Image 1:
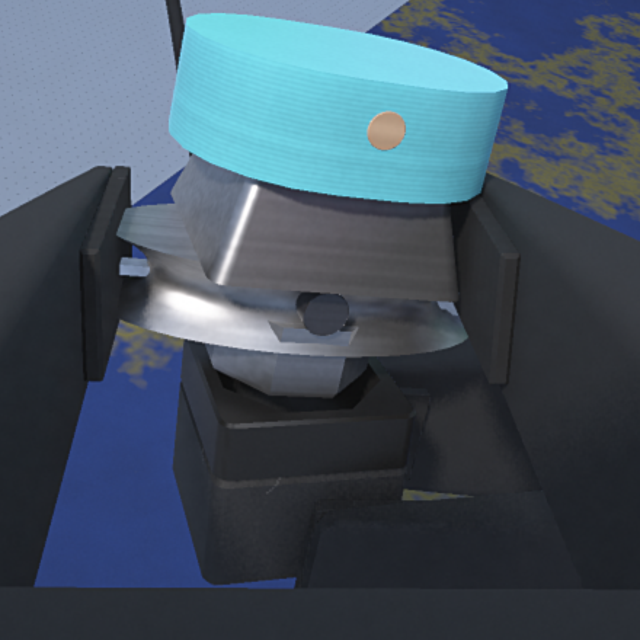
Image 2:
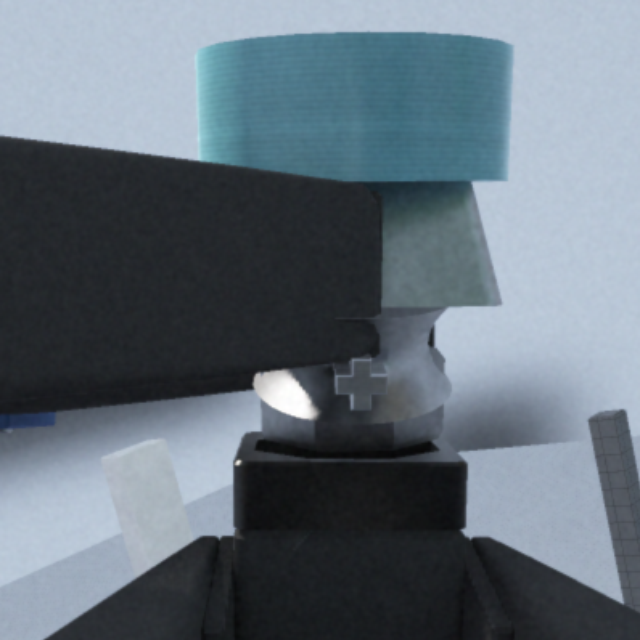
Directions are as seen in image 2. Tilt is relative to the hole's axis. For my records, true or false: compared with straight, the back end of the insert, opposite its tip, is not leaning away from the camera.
True
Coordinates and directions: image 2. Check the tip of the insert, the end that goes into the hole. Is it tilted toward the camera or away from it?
Away from it
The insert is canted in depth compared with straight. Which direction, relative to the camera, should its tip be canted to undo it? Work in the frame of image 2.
Toward the camera
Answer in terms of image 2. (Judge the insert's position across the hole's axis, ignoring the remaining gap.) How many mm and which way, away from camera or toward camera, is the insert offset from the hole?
2 mm away from the camera.
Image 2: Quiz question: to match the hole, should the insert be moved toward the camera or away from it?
Toward it
